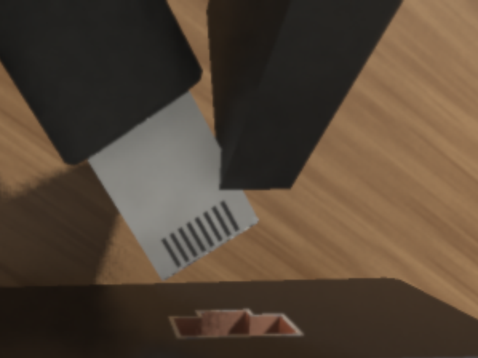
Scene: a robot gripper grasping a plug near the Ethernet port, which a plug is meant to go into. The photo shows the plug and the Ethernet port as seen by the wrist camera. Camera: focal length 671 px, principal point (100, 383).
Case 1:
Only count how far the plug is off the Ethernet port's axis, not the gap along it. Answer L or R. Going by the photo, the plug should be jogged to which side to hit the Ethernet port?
R
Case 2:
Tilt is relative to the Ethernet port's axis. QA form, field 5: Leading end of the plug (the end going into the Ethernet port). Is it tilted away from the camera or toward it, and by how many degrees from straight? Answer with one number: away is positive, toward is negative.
9°
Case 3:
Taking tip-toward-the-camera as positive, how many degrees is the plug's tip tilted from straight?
-9 degrees
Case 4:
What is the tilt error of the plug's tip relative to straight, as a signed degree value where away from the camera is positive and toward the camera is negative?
+9°
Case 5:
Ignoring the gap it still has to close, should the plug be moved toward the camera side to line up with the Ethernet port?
Yes
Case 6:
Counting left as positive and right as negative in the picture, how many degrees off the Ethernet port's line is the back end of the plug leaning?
30°
